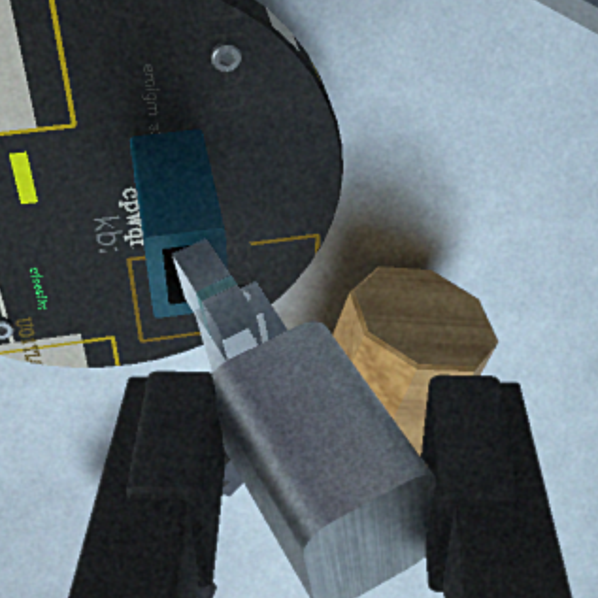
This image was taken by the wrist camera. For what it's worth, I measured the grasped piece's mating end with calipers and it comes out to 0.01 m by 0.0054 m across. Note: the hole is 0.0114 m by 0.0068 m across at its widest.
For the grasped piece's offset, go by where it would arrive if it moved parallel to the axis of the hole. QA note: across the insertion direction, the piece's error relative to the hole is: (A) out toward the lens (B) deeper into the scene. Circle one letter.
A
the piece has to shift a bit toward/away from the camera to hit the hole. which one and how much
away, 2.3 mm
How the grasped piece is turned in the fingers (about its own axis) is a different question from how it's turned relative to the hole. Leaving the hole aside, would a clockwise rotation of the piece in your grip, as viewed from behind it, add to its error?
No
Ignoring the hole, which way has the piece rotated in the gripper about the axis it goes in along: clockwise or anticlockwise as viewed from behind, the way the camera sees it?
anticlockwise
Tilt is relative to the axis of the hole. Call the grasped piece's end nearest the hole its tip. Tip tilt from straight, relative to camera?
4.4° toward the camera.
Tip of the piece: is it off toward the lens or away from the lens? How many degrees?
Toward the lens, 4.4°
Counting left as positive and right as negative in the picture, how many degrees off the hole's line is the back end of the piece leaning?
-16.6°
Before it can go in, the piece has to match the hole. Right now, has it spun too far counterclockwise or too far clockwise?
counterclockwise
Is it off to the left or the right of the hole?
right
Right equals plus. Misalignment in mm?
1.1 mm
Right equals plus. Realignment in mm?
-1.1 mm
